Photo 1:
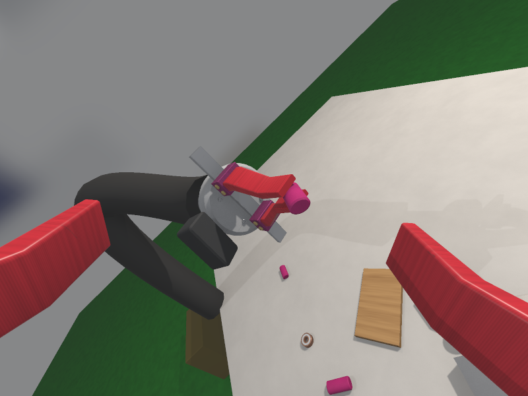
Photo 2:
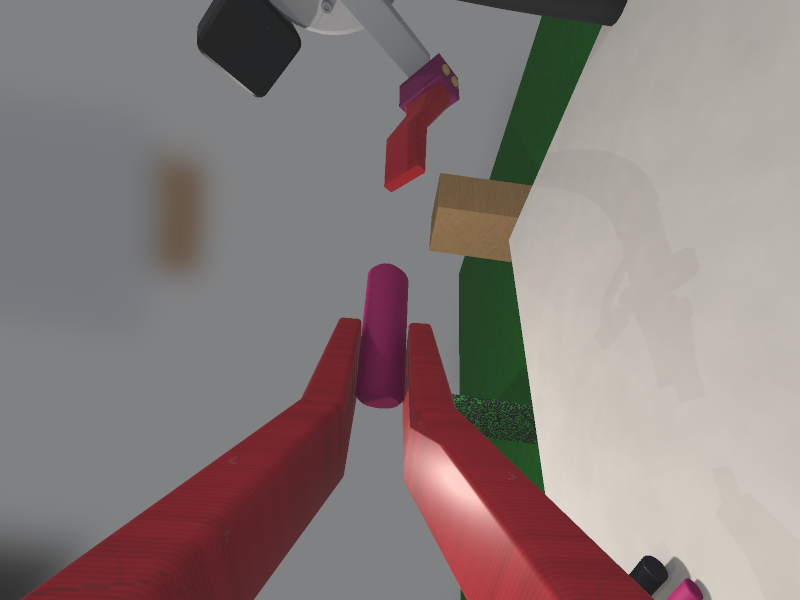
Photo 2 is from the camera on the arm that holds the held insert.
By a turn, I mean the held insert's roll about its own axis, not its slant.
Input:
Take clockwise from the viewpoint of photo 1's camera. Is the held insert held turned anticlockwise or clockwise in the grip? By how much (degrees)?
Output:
10.6° clockwise
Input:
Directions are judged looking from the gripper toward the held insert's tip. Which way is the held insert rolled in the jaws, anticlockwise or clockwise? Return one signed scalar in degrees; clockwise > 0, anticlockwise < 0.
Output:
-10.6
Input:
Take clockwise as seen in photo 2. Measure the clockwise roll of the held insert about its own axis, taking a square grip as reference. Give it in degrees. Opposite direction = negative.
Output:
-10.6
